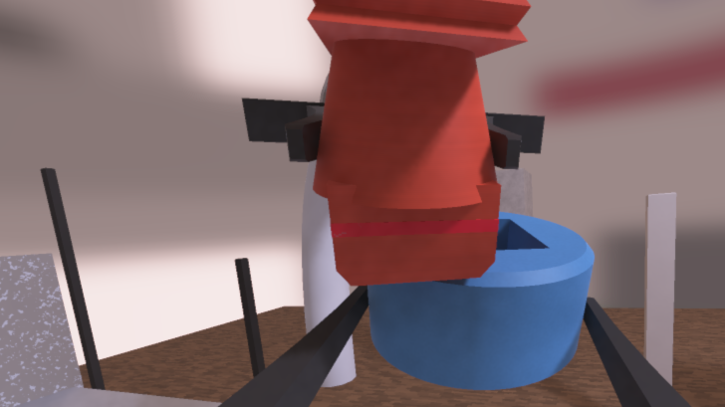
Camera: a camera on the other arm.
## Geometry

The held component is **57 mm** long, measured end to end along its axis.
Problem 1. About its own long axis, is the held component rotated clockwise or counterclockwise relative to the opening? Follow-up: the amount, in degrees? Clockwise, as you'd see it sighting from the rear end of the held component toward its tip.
0°

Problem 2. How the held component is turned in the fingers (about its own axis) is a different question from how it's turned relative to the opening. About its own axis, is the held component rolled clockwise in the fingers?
no

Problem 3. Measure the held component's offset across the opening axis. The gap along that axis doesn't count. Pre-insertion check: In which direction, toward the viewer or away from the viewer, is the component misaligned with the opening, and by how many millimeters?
Toward the viewer, 24 mm

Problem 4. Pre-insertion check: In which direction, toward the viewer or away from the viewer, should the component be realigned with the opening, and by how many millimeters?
Away from the viewer, 24 mm

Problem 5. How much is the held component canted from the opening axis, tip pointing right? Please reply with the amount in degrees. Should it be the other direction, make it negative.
0

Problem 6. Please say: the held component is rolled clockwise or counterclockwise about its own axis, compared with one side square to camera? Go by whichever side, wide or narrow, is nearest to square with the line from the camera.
counterclockwise

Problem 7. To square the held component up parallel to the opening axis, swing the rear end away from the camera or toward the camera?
away

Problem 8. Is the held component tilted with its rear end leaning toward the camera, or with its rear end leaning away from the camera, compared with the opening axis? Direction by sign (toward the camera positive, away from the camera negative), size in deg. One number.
2

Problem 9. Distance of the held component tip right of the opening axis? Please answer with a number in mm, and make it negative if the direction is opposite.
-17

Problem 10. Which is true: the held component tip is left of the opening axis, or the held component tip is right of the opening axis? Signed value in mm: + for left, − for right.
17
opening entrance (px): (478, 233)
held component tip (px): (410, 258)
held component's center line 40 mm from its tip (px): (406, 48)
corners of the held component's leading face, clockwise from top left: (352, 241), (453, 237), (480, 277), (351, 286)
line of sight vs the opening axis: 74°
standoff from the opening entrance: 1 mm
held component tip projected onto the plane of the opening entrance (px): (410, 260)
